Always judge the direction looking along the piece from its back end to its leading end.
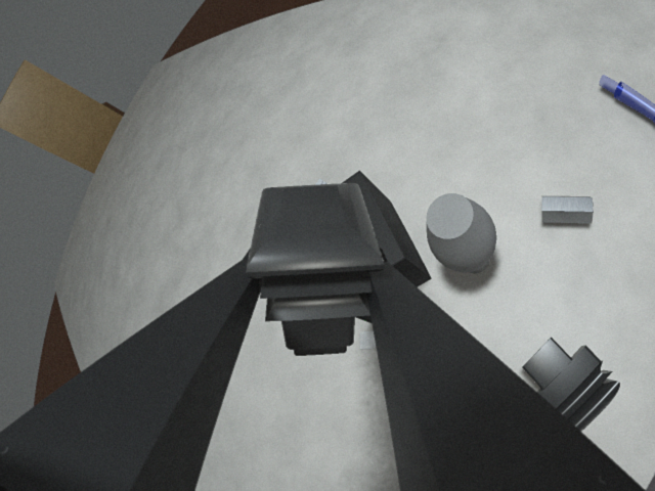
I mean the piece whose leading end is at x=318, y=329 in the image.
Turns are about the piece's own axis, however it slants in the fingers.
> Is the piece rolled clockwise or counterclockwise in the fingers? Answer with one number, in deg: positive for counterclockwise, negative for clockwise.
+4
